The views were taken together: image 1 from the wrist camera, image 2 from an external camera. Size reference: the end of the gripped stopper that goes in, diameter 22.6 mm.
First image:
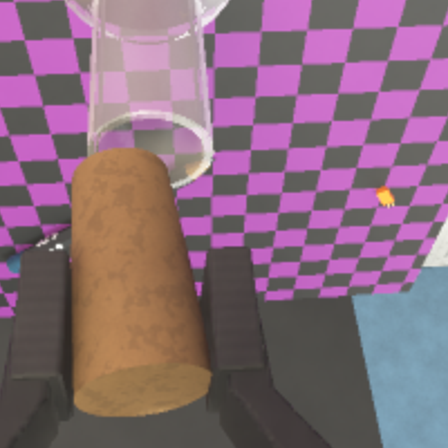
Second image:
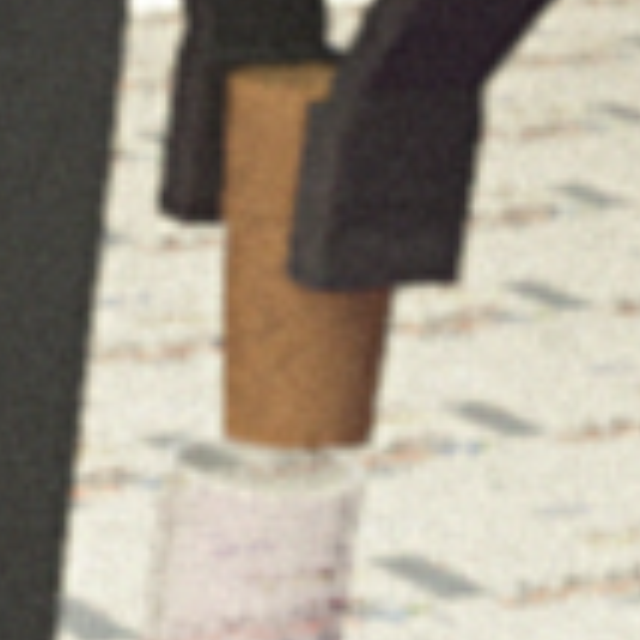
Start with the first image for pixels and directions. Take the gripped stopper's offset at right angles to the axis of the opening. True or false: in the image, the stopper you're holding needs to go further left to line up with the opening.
False
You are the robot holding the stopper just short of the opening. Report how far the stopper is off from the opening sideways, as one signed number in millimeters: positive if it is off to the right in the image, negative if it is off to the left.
-6.3 mm
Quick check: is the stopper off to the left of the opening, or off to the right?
It's off to the left.
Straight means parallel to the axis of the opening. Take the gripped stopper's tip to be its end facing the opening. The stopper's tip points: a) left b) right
a
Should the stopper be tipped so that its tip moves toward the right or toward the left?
Its tip should move toward the right.
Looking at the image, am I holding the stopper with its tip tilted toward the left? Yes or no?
Yes
